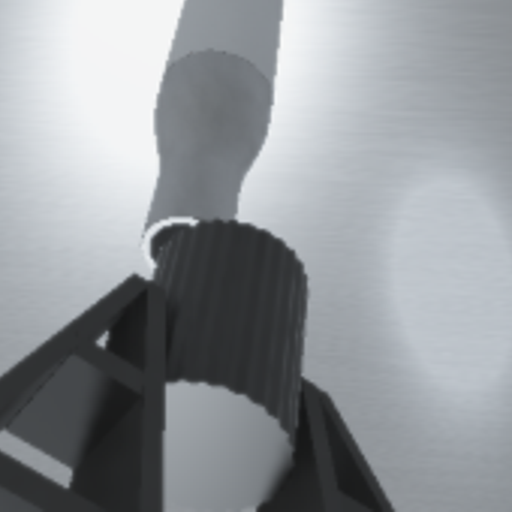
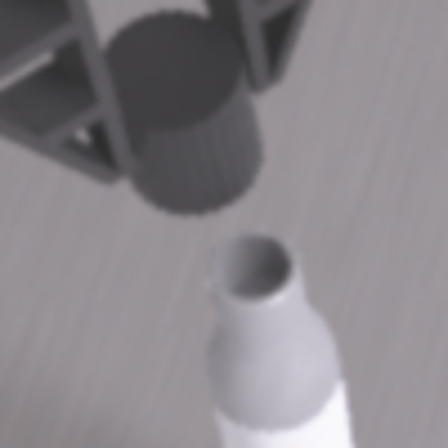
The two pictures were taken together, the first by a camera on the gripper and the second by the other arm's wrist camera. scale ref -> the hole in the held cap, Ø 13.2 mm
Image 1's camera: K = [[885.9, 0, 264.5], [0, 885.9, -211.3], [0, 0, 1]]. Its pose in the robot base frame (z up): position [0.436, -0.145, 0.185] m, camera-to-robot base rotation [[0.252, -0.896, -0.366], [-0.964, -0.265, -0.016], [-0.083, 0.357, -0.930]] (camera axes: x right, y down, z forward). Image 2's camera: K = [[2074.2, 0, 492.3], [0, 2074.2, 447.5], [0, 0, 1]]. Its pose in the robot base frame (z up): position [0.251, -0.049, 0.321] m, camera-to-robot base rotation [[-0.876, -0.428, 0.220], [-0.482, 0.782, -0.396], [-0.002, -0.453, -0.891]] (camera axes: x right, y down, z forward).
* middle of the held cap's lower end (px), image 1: [231, 279]
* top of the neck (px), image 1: [185, 251]
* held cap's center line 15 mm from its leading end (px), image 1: [206, 417]
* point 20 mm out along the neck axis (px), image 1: [152, 416]
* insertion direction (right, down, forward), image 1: [0.08, -0.36, 0.93]
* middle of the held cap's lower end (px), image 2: [194, 157]
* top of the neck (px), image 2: [252, 266]
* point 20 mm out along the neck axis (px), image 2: [234, 173]
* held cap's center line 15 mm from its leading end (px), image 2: [173, 84]
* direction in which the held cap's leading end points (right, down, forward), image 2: [0.03, 0.43, 0.90]
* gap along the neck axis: 10.4 mm
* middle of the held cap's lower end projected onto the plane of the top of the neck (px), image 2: [205, 205]
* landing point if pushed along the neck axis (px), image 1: [241, 203]

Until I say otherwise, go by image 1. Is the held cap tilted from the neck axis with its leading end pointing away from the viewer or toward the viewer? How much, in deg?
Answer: away, 1.0°

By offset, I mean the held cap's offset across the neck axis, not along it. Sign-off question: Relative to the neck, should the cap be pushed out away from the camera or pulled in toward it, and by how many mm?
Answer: Out away from the camera, 9.2 mm

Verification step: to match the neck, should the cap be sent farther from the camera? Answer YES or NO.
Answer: YES

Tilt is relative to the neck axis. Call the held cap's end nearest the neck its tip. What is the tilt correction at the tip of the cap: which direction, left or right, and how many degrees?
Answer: Left, 2.2°

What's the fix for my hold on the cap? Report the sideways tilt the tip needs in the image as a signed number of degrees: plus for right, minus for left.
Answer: -2.2°

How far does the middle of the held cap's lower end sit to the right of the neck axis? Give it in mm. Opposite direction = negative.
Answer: 5.8

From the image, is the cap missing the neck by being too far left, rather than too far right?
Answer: No

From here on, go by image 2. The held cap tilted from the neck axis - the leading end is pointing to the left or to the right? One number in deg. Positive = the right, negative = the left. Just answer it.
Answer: 2.0
